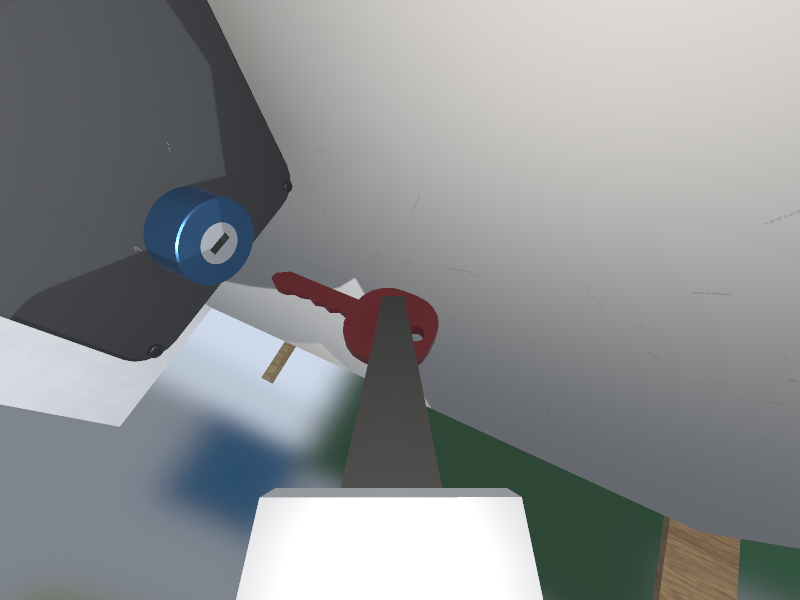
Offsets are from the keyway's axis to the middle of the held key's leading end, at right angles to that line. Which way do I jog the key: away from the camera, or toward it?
away
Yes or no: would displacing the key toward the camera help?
No
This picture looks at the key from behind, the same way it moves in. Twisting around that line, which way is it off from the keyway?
Clockwise.
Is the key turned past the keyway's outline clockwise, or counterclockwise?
clockwise
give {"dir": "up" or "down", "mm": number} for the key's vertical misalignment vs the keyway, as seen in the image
{"dir": "down", "mm": 2.8}
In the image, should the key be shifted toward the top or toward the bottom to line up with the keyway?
Toward the top
